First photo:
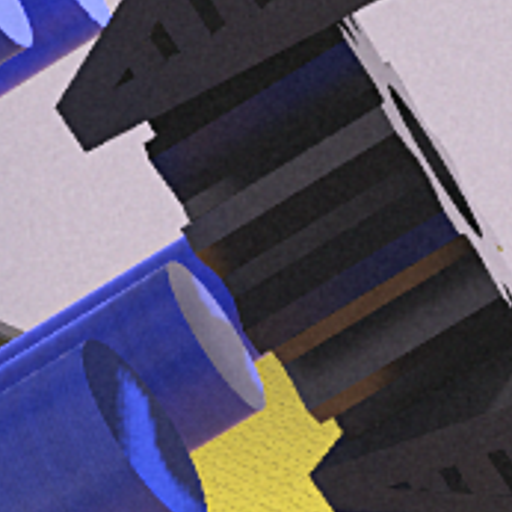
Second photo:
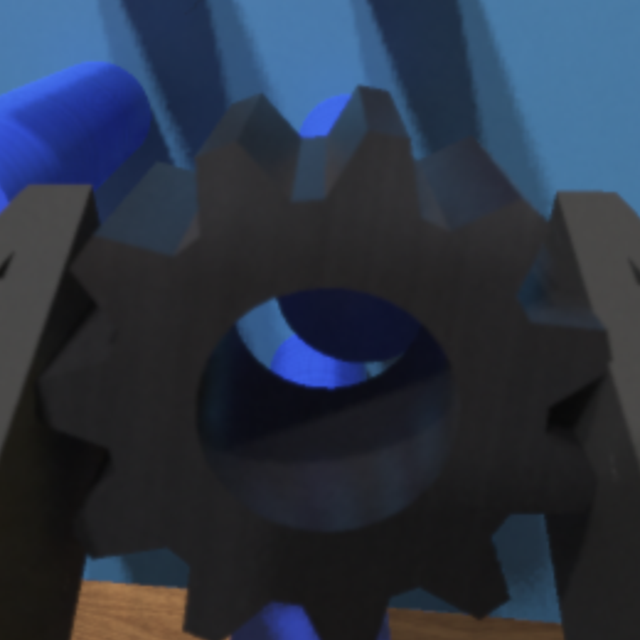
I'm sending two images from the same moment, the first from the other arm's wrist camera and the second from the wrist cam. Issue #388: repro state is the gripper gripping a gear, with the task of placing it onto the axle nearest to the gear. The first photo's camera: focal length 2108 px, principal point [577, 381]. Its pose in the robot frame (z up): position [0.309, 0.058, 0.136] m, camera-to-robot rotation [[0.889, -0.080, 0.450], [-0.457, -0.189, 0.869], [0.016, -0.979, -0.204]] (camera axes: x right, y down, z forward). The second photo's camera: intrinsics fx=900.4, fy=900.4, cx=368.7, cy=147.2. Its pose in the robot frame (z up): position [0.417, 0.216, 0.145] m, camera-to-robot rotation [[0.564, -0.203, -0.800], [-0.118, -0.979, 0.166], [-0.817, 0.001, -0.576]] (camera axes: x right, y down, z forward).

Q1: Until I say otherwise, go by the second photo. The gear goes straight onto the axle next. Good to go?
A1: No. Shift the gear 2.6 mm right and 0.8 mm away from the camera. Then push it straight on.
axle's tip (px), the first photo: [217, 335]
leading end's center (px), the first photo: [252, 273]
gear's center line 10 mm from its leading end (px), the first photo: [359, 208]
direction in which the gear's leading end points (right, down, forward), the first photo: [-0.86, 0.51, 0.08]
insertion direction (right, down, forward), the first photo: [-0.86, 0.51, 0.08]
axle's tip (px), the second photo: [363, 280]
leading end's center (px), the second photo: [328, 296]
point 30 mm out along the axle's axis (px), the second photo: [387, 514]
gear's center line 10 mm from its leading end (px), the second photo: [328, 356]
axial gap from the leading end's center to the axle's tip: 5.0 mm
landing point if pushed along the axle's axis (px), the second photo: [328, 272]
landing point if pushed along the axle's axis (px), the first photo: [199, 306]
